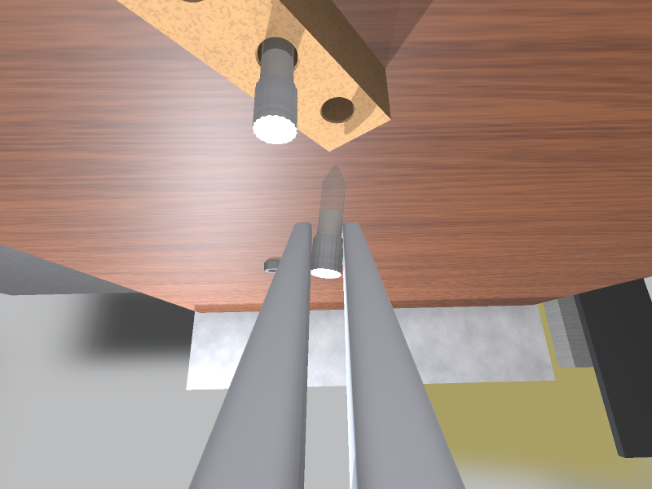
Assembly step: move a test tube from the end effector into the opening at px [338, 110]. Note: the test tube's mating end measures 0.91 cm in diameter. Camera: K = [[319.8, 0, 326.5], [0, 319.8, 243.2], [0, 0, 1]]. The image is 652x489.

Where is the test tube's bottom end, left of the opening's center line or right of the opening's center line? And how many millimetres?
2 mm left

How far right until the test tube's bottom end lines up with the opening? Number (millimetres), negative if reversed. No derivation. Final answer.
2

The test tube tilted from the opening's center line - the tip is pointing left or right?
right

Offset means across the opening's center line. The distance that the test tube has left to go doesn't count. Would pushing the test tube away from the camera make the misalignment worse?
Yes

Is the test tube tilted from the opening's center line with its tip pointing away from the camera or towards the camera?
away

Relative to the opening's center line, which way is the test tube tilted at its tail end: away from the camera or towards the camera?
towards
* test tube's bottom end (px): (335, 167)
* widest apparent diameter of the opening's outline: 33 px
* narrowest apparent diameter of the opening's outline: 24 px
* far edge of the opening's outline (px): (338, 122)
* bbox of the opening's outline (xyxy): [321, 98, 354, 122]
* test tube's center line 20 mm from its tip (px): (331, 210)
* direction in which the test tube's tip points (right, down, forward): [0.09, -0.92, 0.38]
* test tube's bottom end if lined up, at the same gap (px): (338, 131)
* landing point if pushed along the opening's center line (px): (335, 149)
